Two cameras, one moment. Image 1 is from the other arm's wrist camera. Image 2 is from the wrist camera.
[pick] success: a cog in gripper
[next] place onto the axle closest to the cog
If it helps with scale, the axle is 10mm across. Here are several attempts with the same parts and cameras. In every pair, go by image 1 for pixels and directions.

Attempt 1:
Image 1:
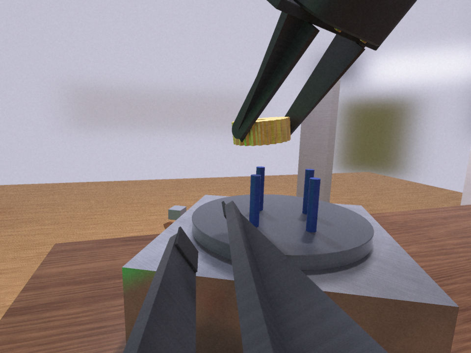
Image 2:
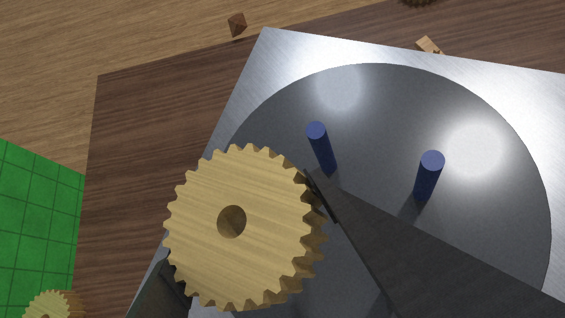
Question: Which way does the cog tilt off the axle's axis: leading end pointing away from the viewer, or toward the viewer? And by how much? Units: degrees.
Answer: Away, 5°
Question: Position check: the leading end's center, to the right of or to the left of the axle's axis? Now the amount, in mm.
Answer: Right, 4 mm
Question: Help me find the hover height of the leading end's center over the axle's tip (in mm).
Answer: 33 mm

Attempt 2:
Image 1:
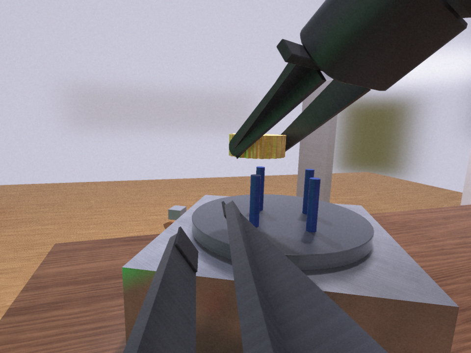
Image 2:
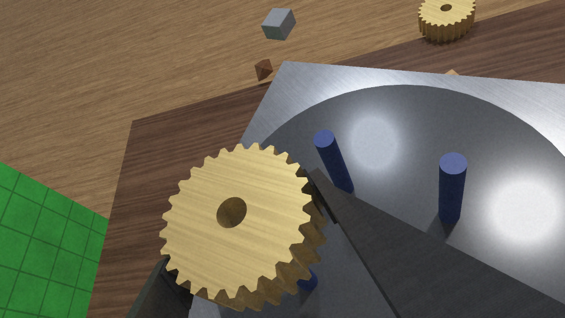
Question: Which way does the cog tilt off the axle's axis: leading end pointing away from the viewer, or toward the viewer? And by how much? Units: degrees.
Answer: 0°
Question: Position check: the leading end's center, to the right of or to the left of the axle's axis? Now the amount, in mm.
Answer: 0 mm
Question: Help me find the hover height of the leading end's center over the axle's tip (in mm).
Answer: 19 mm
